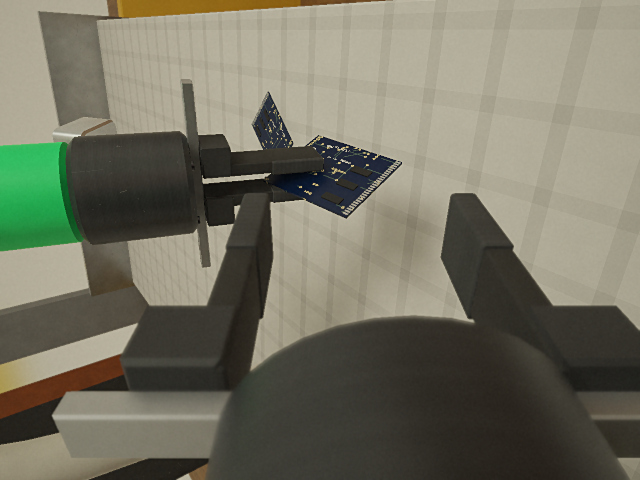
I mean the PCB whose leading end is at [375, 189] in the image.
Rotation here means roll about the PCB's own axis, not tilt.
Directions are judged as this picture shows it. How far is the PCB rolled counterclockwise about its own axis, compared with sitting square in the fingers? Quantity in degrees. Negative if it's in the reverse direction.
20
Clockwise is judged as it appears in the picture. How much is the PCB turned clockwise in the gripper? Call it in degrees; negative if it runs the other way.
-20
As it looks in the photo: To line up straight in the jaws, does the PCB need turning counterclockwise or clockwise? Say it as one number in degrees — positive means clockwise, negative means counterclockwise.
20
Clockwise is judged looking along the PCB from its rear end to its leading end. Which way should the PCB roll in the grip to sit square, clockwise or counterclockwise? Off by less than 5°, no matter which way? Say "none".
counterclockwise
